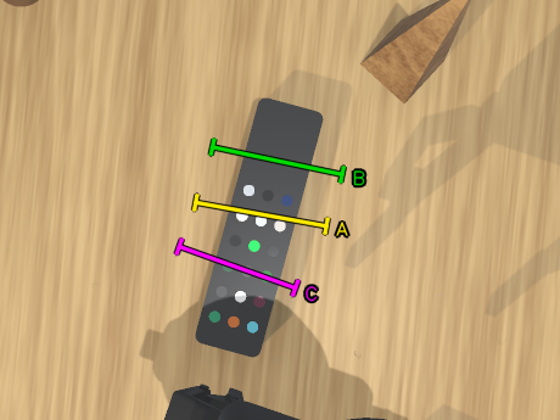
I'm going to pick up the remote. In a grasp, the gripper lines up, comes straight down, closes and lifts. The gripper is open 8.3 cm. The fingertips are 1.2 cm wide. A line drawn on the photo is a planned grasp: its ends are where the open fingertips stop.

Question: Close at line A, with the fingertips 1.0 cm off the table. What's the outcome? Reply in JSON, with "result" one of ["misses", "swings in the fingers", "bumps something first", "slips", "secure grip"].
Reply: {"result": "secure grip"}
